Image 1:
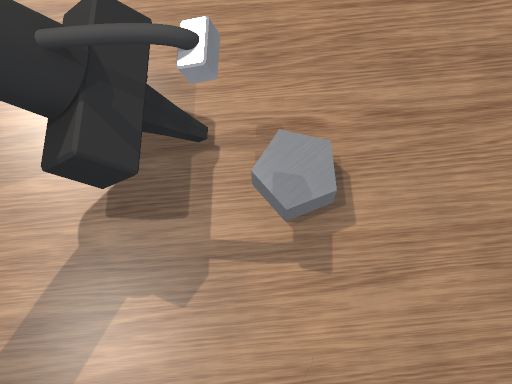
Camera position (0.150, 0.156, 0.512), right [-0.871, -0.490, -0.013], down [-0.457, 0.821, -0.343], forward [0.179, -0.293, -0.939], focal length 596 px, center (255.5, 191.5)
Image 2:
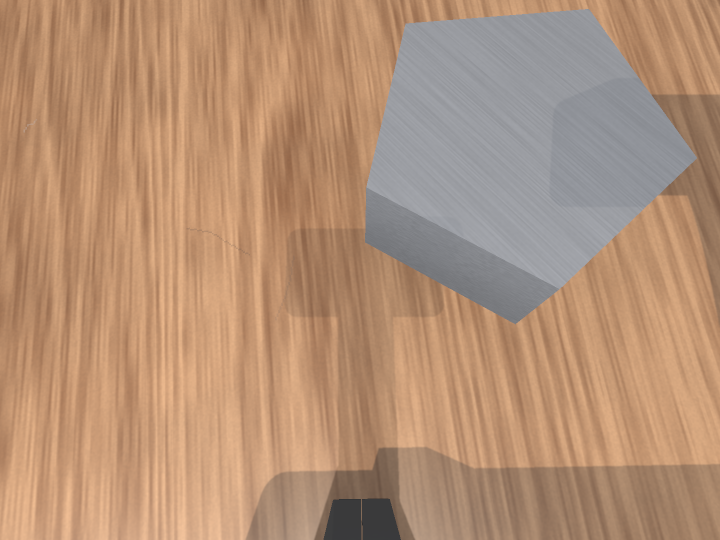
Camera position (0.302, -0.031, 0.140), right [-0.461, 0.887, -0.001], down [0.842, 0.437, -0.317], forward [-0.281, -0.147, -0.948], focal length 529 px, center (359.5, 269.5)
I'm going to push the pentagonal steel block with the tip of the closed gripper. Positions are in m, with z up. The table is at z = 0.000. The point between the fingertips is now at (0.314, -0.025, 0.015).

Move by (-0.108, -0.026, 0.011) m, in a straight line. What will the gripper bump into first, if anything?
The pentagonal steel block

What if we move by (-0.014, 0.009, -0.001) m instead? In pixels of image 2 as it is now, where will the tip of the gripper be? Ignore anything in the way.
(424, 474)
